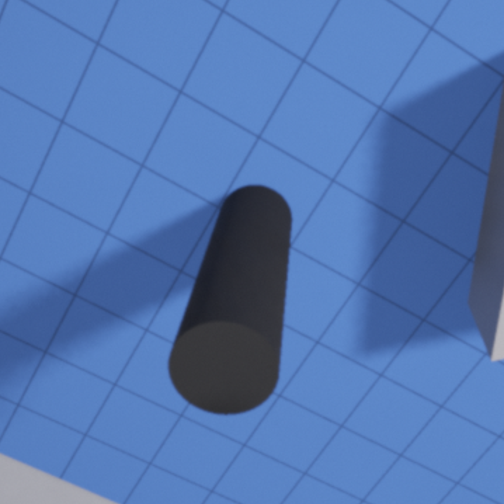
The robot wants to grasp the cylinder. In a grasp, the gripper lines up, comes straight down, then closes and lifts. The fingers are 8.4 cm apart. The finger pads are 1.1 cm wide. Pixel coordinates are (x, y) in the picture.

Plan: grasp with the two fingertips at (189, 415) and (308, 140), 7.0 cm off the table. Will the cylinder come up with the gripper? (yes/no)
yes
